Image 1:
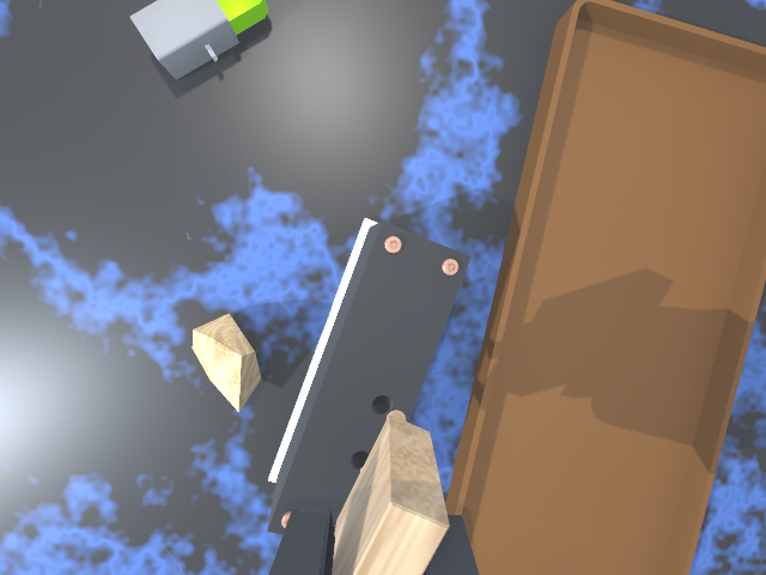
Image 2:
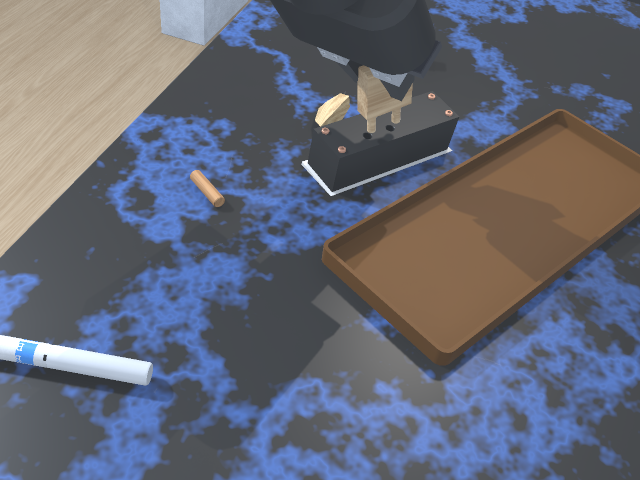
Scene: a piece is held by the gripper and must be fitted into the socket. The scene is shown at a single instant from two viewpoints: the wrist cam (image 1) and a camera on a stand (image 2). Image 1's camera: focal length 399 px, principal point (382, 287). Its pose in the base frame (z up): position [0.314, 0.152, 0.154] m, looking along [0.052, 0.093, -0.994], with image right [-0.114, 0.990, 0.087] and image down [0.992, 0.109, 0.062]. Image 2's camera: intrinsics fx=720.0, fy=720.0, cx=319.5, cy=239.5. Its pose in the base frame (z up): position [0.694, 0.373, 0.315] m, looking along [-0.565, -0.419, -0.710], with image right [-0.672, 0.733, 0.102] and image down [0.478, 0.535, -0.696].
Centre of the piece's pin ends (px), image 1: (382, 445)
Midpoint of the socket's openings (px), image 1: (371, 432)
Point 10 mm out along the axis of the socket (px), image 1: (376, 448)
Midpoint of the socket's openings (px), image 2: (379, 131)
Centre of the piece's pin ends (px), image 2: (383, 126)
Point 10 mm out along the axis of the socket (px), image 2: (382, 120)
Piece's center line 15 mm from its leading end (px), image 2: (384, 107)
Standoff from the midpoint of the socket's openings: 6.9 mm
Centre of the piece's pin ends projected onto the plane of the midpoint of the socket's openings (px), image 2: (381, 134)
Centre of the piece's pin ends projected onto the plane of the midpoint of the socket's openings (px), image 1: (379, 434)
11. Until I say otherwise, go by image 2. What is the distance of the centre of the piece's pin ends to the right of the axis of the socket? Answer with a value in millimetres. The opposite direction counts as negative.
1.9
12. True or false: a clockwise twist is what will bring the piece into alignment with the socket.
False
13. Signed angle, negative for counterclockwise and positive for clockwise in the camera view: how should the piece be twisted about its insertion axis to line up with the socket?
-4°
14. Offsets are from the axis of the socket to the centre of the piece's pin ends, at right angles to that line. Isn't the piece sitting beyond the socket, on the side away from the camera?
No
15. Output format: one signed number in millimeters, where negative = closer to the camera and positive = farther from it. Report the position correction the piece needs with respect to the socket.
1.7
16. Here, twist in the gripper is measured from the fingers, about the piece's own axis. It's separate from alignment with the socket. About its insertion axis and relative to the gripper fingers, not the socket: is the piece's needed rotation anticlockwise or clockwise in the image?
anticlockwise
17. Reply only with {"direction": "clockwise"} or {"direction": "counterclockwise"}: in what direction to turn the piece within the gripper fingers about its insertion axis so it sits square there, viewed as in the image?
{"direction": "counterclockwise"}
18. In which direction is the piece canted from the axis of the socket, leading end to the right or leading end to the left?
Right
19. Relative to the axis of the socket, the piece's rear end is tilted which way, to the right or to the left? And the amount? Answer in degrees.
10° left
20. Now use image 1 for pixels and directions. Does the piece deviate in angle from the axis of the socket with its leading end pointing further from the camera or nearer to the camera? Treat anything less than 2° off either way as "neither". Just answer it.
neither
